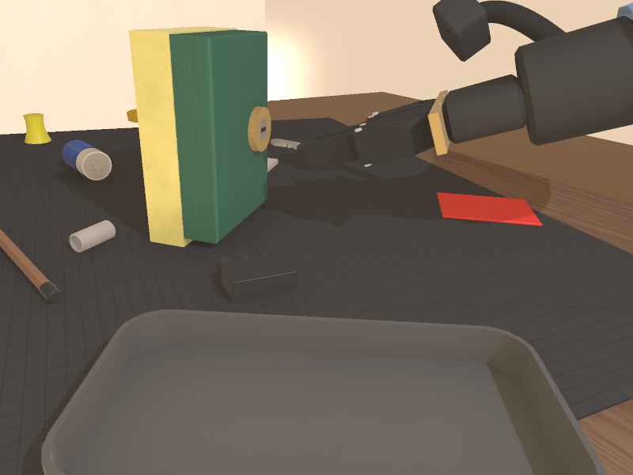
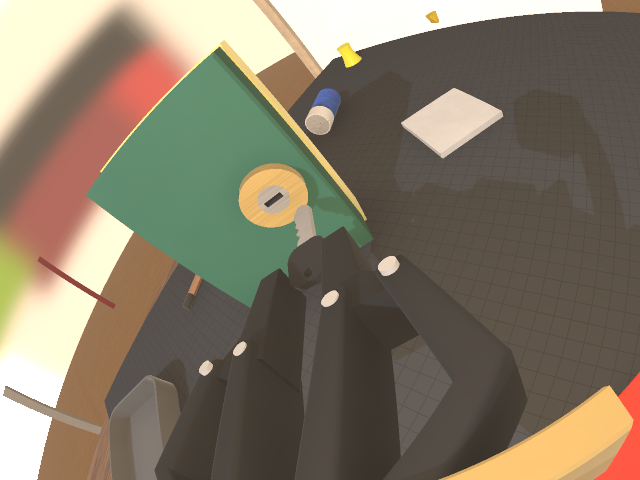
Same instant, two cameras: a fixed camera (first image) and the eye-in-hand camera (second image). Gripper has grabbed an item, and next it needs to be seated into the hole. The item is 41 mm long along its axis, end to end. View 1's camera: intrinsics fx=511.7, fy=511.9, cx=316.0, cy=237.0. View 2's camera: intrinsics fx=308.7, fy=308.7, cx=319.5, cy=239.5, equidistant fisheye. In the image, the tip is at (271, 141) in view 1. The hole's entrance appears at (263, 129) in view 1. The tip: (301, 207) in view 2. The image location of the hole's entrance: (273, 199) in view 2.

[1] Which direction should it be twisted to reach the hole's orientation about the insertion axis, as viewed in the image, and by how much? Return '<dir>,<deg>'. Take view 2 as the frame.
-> clockwise,6
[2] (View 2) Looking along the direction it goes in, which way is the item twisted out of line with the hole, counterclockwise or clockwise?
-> It's twisted 6° counterclockwise out of line.
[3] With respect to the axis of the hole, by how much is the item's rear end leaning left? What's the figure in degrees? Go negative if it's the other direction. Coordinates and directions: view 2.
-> 5
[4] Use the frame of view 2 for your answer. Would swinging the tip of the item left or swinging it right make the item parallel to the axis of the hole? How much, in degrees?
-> left, 5 degrees
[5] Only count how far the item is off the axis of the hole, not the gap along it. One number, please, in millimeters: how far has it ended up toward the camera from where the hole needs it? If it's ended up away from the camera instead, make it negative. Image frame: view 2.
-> -5 mm
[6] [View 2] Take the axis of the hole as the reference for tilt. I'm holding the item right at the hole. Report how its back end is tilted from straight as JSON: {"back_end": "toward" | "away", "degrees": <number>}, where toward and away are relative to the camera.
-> {"back_end": "away", "degrees": 4}
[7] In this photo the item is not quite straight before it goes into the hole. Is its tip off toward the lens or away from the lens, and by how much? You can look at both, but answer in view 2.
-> Toward the lens, 4°
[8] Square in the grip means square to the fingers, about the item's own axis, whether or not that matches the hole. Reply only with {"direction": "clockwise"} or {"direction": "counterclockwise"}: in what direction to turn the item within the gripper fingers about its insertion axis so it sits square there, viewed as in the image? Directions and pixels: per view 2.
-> {"direction": "clockwise"}
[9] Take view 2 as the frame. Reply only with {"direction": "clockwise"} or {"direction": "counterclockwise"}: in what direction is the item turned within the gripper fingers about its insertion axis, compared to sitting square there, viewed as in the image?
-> {"direction": "counterclockwise"}
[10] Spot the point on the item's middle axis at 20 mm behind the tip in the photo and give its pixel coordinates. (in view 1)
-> (296, 145)
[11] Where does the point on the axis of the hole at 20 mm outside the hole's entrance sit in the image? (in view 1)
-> (290, 132)
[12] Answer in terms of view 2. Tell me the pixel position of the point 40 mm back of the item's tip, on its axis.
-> (312, 280)
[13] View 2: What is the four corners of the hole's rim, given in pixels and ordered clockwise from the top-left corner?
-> (263, 203), (279, 191), (283, 196), (267, 207)
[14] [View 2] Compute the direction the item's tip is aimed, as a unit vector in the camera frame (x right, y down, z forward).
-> [-0.13, -0.72, 0.68]
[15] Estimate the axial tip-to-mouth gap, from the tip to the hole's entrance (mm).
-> 3 mm
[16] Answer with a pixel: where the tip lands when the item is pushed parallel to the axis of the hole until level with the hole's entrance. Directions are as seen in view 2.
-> (300, 203)
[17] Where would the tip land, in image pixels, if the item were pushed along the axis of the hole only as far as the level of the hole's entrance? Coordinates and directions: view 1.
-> (267, 140)
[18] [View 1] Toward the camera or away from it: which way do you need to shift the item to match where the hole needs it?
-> Toward
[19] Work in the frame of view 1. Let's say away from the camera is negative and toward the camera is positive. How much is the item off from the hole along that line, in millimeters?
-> -10 mm
